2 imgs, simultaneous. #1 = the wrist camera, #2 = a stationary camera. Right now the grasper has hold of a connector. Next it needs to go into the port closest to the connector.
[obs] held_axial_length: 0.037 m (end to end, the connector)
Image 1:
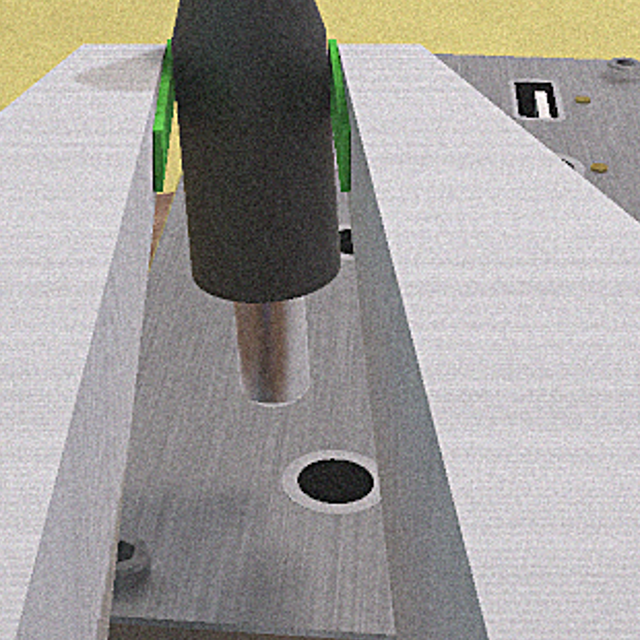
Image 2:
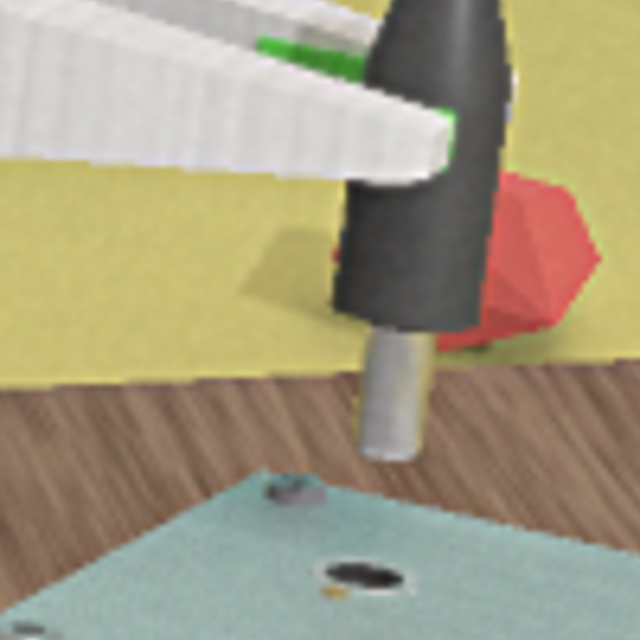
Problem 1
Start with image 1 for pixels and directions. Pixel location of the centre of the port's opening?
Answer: [335, 481]
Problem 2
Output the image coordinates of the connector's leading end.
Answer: [276, 393]
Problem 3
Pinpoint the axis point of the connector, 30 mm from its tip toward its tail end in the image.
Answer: [248, 32]
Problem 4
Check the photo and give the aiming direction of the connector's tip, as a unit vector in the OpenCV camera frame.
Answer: [0.07, 0.96, 0.28]
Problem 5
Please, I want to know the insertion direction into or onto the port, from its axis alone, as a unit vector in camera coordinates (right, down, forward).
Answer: [0.00, 0.96, 0.28]
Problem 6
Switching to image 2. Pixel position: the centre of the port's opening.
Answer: [364, 576]
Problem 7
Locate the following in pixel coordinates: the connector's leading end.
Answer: [385, 454]
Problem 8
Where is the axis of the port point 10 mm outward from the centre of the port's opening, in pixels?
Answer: [378, 451]
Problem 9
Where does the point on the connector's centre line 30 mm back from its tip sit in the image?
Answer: [438, 69]
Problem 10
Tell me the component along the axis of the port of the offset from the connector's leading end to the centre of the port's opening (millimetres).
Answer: 8.4 mm
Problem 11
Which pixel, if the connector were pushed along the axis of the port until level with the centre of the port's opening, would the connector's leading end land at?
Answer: [373, 558]
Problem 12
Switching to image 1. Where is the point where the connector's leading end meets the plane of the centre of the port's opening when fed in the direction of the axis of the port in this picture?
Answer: [275, 487]
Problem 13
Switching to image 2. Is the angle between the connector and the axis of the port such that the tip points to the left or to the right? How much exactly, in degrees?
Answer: Left, 1°
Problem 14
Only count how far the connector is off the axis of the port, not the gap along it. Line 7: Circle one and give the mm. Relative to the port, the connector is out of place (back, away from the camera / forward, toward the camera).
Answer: Back, away from the camera, 4.9 mm
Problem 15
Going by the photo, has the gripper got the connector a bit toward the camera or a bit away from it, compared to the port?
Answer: A bit away from the camera, 4.9 mm.
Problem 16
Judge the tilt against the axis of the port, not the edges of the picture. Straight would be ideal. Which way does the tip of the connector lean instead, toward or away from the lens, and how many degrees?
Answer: Toward the lens, 4°
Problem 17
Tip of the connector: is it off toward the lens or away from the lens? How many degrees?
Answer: Toward the lens, 4°
